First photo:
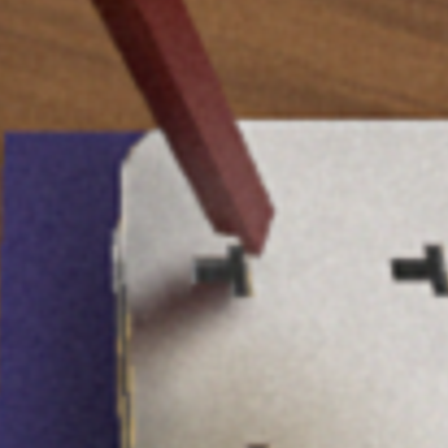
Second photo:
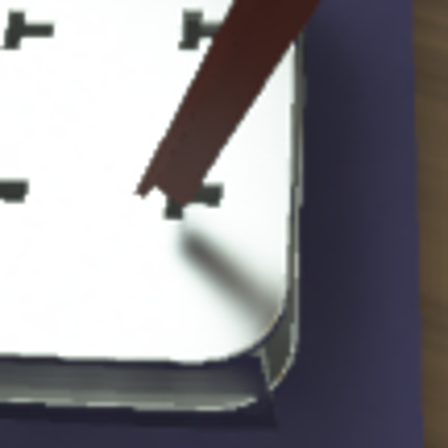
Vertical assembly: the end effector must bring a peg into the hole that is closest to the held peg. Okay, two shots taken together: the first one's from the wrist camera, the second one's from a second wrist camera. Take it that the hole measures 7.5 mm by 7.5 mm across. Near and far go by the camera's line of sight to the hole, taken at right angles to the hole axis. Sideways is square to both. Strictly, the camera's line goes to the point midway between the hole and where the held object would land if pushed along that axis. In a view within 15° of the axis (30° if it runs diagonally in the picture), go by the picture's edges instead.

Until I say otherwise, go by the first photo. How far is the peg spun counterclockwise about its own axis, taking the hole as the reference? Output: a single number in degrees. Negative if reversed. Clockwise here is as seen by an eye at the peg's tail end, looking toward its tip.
-22
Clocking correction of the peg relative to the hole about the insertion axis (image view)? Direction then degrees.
CCW 22 deg
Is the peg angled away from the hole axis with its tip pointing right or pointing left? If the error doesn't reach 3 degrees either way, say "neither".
right
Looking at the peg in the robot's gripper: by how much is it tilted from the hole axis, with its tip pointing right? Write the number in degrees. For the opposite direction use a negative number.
+21
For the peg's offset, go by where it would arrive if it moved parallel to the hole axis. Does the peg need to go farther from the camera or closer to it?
Closer to the camera, by 3.4 mm.
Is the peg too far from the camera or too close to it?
Too far from the camera, by 3.4 mm.
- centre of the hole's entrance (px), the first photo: (221, 269)
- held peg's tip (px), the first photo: (242, 229)
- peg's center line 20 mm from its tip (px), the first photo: (205, 152)
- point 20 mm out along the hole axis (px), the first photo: (241, 205)
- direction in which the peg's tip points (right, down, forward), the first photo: [0.35, 0.61, 0.71]
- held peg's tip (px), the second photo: (168, 185)
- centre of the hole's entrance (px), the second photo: (193, 193)
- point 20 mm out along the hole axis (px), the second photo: (174, 117)
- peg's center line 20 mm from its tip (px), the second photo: (204, 123)
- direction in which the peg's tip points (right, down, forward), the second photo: [-0.35, 0.47, 0.81]
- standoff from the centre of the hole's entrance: 7.2 mm
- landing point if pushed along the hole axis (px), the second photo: (175, 210)
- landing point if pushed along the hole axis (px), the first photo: (235, 251)
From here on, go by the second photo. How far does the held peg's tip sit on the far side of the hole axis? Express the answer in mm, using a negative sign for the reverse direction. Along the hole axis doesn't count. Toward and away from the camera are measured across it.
-1.9
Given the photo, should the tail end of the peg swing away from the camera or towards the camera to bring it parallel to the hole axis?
away
